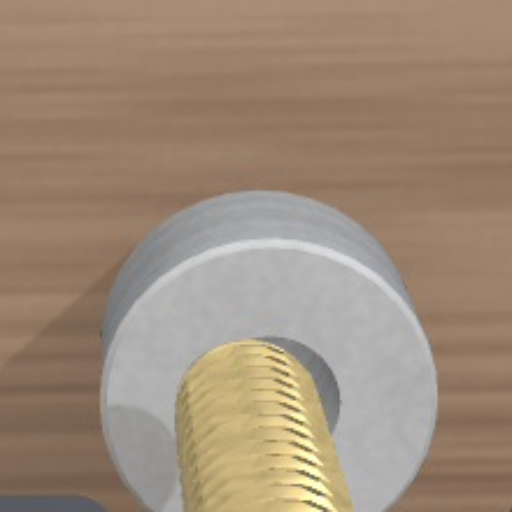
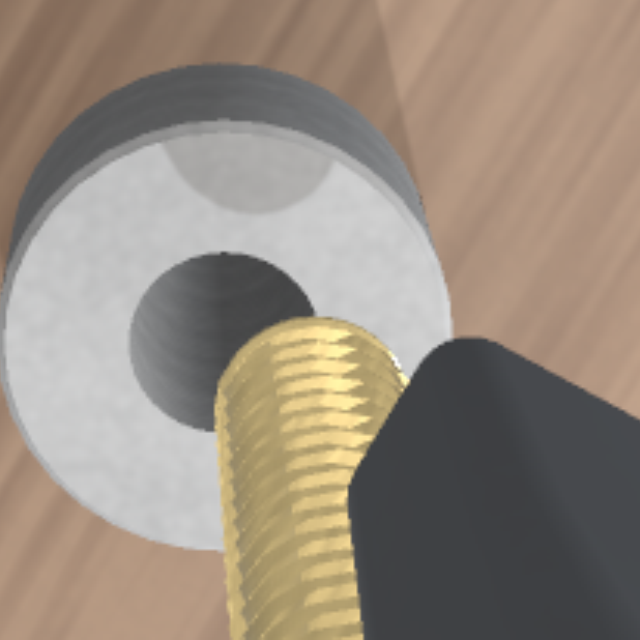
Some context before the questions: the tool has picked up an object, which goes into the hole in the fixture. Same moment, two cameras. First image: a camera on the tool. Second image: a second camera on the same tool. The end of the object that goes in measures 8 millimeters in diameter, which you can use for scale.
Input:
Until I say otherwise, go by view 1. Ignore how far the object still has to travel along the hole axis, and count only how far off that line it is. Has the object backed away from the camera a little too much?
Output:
No

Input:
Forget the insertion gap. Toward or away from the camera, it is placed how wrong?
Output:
Too much toward the camera

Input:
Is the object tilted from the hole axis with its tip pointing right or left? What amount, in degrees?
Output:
left, 1°

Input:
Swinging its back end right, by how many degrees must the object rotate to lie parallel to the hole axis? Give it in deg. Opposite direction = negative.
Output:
-1

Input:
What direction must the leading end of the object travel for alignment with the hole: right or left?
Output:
right

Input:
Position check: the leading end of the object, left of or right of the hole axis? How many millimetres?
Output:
left, 1.4 mm

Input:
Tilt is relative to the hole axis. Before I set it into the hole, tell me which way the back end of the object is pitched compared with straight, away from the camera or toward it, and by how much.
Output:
Toward the camera by 2°

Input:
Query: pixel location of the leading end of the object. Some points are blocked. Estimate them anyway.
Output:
(245, 406)

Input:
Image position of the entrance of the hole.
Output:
(269, 404)

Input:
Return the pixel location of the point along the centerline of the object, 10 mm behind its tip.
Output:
(265, 506)

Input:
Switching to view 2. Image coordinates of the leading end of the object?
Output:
(312, 402)

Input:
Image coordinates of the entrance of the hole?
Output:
(224, 343)

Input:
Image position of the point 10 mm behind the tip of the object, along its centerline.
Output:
(336, 547)

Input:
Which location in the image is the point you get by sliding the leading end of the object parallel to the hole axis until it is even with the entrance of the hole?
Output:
(304, 339)

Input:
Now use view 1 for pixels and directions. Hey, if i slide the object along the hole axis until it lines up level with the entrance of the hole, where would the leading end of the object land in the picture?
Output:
(237, 357)

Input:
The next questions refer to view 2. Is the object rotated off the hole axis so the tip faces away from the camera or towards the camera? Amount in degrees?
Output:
towards, 2°

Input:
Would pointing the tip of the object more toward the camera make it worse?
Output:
Yes
